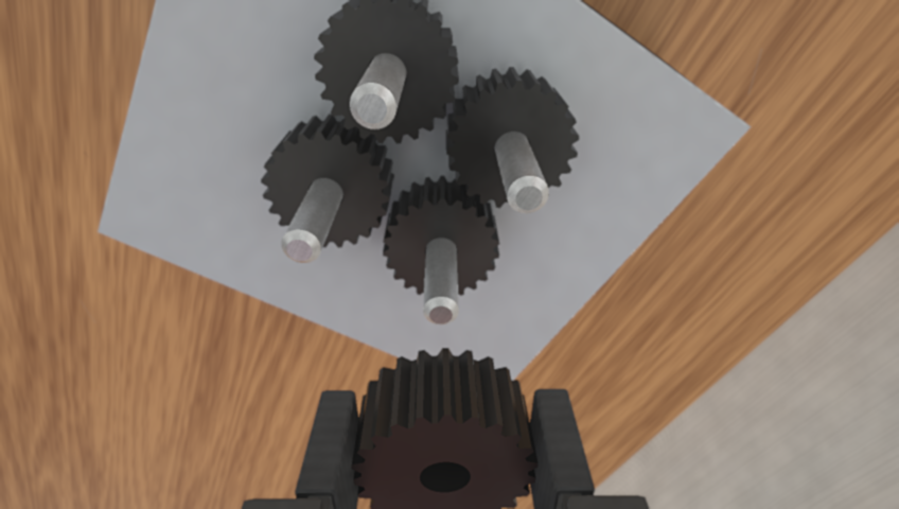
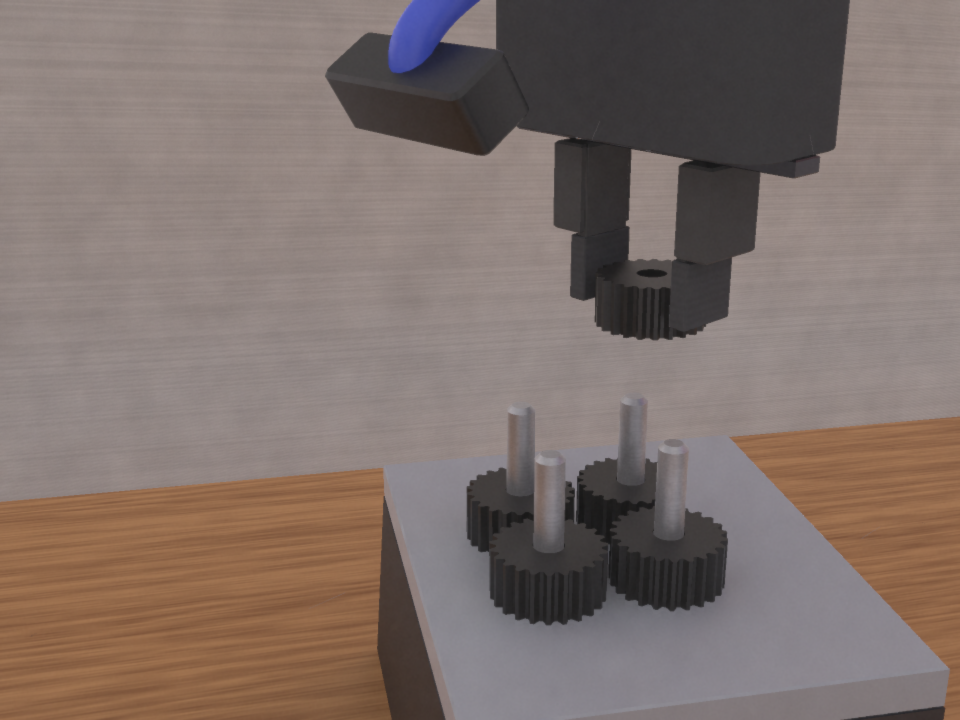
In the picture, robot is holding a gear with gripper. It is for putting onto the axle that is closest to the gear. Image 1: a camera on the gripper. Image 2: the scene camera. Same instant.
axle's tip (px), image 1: x=440, y=315
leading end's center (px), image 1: x=443, y=408
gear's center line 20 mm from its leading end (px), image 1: x=445, y=476
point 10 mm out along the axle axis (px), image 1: x=440, y=337
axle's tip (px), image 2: x=634, y=395
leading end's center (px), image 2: x=650, y=322
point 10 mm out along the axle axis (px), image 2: x=635, y=372
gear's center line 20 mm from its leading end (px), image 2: x=651, y=273
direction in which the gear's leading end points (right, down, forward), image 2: [0.01, 0.94, 0.34]
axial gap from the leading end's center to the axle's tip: 29 mm
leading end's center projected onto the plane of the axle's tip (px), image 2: x=647, y=389
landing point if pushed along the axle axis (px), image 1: x=443, y=336
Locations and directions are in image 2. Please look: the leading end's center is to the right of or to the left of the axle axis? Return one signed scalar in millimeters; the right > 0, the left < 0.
5
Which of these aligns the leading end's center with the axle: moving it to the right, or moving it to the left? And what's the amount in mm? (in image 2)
left, 5 mm
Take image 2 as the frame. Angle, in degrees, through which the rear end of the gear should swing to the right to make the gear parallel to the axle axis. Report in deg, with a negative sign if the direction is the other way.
0.7
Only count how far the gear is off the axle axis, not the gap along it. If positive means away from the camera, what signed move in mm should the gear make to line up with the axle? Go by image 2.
-7 mm
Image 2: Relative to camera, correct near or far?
Near
